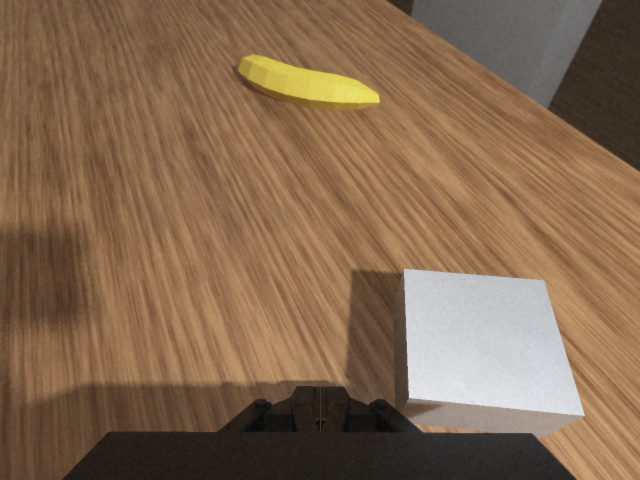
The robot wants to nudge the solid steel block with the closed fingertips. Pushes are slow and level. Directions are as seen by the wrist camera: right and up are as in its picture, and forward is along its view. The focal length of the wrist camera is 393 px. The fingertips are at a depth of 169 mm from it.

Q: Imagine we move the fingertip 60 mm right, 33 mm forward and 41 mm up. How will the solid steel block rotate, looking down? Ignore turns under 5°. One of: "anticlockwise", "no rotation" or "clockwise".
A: clockwise
